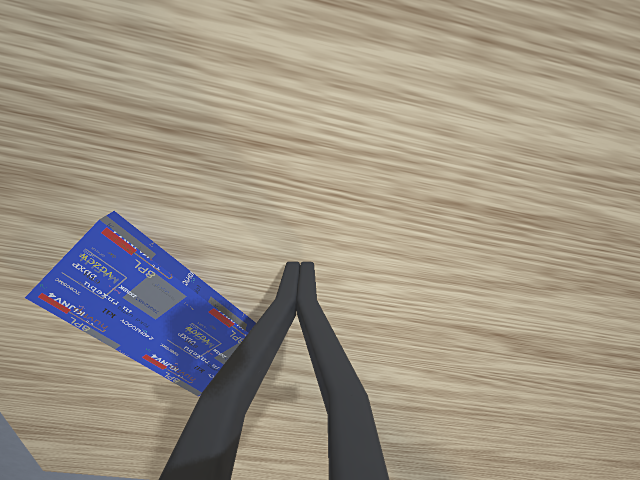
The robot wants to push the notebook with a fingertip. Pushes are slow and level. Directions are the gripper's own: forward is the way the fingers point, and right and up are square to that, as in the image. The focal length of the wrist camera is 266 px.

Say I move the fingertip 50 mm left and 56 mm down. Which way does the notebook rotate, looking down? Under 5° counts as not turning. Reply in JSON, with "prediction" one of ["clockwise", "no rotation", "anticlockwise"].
{"prediction": "clockwise"}
